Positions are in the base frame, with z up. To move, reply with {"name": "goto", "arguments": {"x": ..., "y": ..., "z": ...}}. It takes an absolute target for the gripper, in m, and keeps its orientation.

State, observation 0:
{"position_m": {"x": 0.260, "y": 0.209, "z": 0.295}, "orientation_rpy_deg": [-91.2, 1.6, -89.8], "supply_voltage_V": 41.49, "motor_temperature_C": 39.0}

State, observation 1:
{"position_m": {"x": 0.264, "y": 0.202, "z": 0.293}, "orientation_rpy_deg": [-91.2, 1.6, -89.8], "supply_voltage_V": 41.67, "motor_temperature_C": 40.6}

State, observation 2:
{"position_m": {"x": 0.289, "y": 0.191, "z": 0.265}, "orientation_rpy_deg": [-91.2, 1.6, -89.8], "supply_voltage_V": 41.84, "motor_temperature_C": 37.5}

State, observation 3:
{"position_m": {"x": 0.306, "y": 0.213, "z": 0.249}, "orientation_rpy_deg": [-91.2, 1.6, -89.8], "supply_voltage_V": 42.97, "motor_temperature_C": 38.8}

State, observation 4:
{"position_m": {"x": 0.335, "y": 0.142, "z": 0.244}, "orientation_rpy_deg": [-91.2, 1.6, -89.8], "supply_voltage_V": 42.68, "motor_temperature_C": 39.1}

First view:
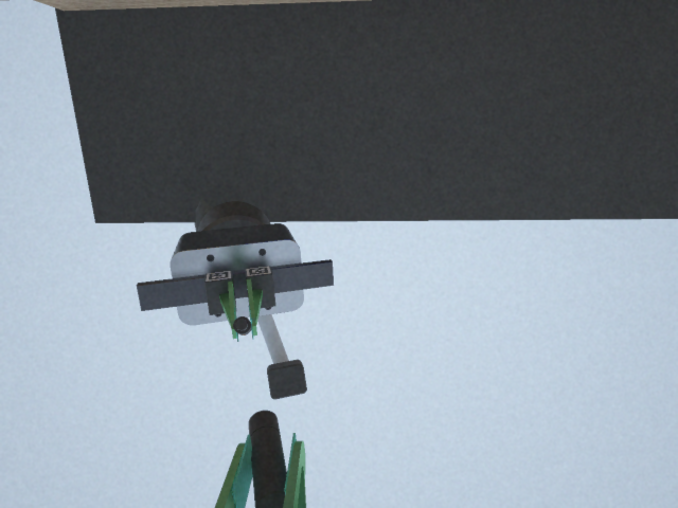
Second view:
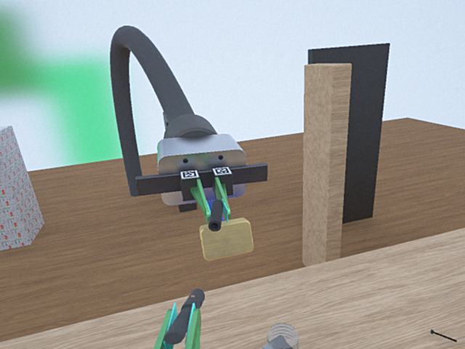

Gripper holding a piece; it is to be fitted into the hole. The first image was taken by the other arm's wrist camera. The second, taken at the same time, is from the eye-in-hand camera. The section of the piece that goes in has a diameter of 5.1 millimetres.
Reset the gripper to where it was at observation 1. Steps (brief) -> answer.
Now at {"x": 0.335, "y": 0.142, "z": 0.244}
Move by {"x": -0.071, "y": 0.060, "z": 0.049}
x: 0.335 - 0.071 = 0.264
y: 0.142 + 0.060 = 0.202
z: 0.244 + 0.049 = 0.293
So: {"name": "goto", "arguments": {"x": 0.264, "y": 0.202, "z": 0.293}}
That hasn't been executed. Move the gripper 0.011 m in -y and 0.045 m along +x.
{"name": "goto", "arguments": {"x": 0.380, "y": 0.131, "z": 0.244}}
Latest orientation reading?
[-91.2, 1.6, -89.8]
